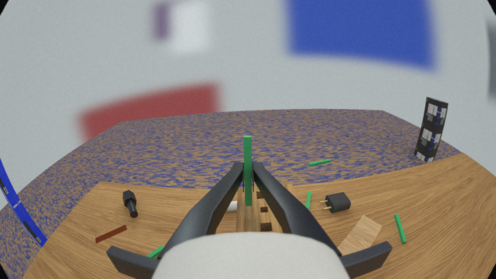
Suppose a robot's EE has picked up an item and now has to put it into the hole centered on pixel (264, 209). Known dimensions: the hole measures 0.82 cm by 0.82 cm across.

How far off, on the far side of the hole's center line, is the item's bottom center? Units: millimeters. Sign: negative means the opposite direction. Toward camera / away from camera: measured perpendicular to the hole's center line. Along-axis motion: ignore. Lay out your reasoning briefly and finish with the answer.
Bottom at (248, 204), hole at (264, 209)
Gap along the axis ≈ 10.4 mm
Pushed straight in, it lands at (249, 210)
Its miss has a component of 0.8 px nearer to the camera
Scale that way ≈ 0.64 px/mm
Offset = 0.8 / 0.64 = 1.2 mm
=> -1.2
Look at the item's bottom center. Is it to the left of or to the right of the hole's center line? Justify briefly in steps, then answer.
Bottom at (248, 204), hole at (264, 209)
Gap along the axis ≈ 10.4 mm
Pushed straight in, it lands at (249, 210)
Its miss has a component of 15.1 px to the left
Scale that way ≈ 0.91 px/mm
Offset = 15.1 / 0.91 = 16.6 mm
=> left
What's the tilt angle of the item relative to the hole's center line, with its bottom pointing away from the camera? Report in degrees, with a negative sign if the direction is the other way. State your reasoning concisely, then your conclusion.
If it were straight, the item would be seen about 46° from end-on
It's seen about 57° from end-on
Its back end leans 57 - 46 = 11° further from the camera, so its bottom points nearer to the camera
=> -11
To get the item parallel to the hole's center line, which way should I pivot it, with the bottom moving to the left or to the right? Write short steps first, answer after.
Bottom at (248, 204)
50 mm back along its center line: (247, 159)
If it were straight, that would be at (245, 164)
The difference has a component of 1.7 px to the right
At about 1.07 px/mm, that's 1.7 / 1.07 = 1.6 mm
Its back end leans asin(1.6 / 50) = 2° that way, so its bottom points to the left
=> right
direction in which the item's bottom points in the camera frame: [0.02, 0.98, 0.20]
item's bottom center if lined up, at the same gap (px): (264, 202)
